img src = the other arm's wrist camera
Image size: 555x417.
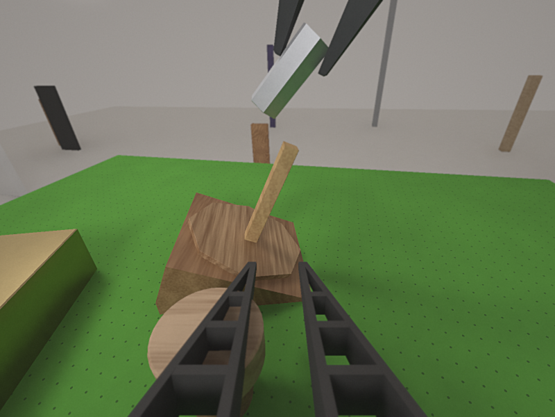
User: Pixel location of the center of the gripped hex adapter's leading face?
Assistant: (263, 107)

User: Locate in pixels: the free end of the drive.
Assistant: (291, 145)

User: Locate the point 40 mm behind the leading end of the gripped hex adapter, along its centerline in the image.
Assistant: (310, 44)

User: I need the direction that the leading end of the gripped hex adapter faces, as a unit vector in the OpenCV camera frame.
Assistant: [-0.63, 0.62, 0.46]

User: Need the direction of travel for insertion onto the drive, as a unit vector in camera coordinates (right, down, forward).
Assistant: [-0.38, 0.82, 0.43]

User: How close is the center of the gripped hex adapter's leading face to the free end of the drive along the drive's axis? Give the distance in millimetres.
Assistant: 13.8 mm

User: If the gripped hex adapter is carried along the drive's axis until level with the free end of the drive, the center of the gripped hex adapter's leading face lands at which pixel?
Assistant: (254, 130)

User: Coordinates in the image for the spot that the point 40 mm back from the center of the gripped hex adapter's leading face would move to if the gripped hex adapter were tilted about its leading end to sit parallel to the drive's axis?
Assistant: (291, 30)

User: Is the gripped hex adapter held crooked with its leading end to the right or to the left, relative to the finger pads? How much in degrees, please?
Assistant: Left, 18°

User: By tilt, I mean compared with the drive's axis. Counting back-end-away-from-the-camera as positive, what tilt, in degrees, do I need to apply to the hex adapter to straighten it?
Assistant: 6 degrees

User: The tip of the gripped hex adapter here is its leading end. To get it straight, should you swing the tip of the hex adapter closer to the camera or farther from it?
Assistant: closer

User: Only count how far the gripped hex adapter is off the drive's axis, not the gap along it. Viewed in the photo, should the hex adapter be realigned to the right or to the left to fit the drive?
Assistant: Right

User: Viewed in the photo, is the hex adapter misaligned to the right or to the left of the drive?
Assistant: Left

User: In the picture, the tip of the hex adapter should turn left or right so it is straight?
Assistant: right

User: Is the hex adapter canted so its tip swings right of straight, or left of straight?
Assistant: Left

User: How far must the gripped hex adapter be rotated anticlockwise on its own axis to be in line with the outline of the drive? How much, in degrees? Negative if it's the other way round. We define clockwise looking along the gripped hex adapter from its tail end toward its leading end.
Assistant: -2

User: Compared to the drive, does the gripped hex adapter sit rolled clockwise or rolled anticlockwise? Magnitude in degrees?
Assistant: Anticlockwise, 2°
